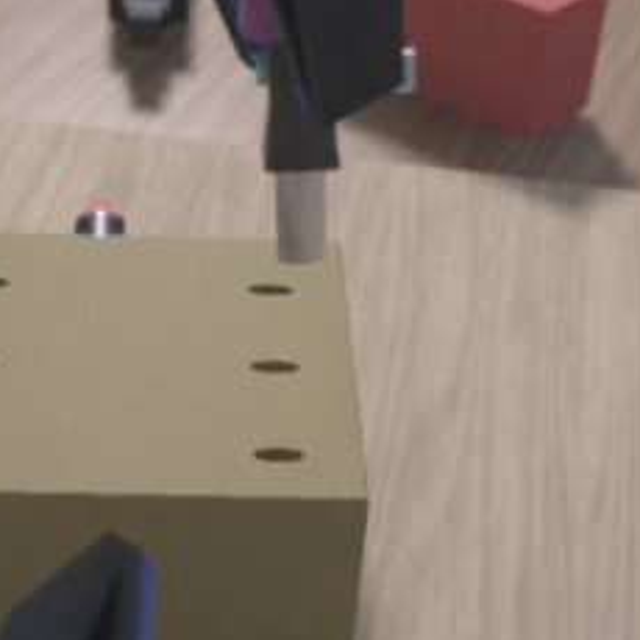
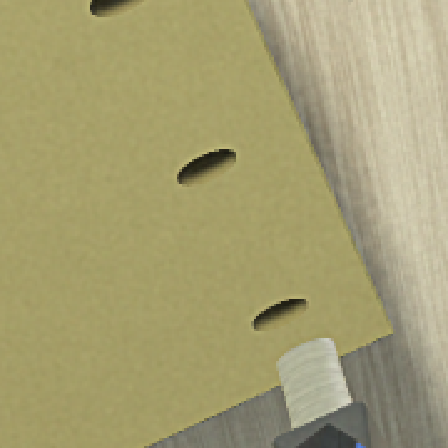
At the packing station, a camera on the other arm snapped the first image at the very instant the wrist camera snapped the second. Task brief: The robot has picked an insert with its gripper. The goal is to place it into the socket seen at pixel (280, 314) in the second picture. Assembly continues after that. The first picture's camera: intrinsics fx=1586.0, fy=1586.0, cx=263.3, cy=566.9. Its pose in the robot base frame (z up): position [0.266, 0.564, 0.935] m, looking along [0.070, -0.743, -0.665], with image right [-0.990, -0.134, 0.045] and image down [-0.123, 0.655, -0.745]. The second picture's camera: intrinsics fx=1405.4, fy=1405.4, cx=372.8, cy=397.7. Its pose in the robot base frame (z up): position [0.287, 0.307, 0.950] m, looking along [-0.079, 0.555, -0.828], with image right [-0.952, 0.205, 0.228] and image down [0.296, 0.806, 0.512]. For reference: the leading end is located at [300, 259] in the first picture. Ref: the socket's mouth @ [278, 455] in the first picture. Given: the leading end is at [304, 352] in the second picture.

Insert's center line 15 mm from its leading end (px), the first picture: [300, 158]
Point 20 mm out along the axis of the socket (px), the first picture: [286, 332]
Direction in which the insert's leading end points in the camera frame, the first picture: [0.02, 0.69, 0.72]
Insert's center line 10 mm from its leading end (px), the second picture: [321, 411]
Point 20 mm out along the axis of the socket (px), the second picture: [311, 399]
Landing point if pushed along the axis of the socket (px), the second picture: [264, 247]
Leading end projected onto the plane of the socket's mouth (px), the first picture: [289, 416]
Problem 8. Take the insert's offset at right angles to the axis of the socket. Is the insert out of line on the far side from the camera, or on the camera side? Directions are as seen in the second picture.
On the camera side, 9.2 mm.
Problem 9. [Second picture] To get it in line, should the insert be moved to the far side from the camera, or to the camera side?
To the far side from the camera, 9.2 mm.
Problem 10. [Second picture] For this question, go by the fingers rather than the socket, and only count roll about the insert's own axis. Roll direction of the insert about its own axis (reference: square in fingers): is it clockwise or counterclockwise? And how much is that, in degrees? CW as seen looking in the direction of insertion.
Clockwise, 25°
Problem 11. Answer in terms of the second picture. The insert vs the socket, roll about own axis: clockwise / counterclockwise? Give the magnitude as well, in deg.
Counterclockwise, 2°
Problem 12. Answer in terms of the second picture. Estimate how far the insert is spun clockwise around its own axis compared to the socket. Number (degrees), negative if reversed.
-2
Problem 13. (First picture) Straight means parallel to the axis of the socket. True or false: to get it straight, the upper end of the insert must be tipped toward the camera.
False
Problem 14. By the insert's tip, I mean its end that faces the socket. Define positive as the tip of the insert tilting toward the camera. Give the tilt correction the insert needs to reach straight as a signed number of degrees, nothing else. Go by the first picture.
5
